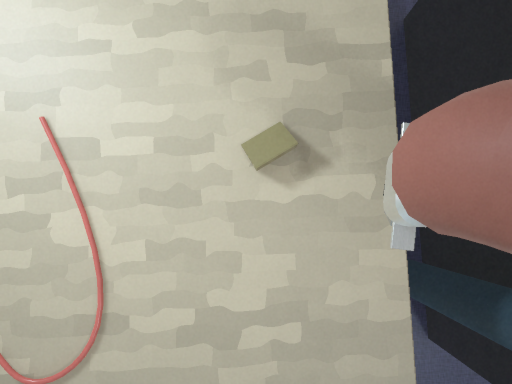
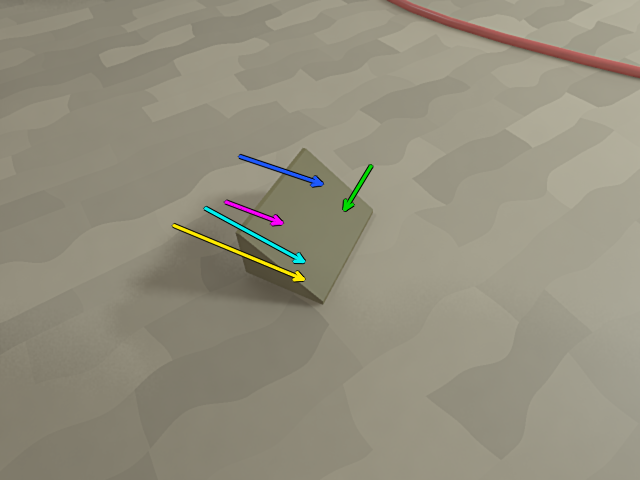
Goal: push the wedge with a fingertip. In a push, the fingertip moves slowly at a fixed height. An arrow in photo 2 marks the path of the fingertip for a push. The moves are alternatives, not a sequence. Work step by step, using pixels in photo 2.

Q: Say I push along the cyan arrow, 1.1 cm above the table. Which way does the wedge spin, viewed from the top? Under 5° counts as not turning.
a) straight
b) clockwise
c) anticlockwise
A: Center of mass: [302, 224]
Path: [205, 208] to [303, 261]
Looking along the push, its line passes 1.8 cm right of the center of mass.
Pushing on the right turns it counterclockwise.
Answer: c

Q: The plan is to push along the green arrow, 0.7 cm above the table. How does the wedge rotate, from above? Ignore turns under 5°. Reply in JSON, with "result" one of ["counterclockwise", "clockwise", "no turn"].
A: Center of mass: [302, 224]
Path: [370, 166] to [344, 209]
Looking along the push, its line passes 1.3 cm left of the center of mass.
Pushing on the left turns it clockwise.
Answer: {"result": "clockwise"}

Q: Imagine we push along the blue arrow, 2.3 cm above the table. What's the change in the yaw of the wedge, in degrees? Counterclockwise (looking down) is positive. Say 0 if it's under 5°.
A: Center of mass: [302, 224]
Path: [240, 156] to [321, 183]
Looking along the push, its line passes 1.6 cm left of the center of mass.
Pushing on the left turns it clockwise.
Answer: -43
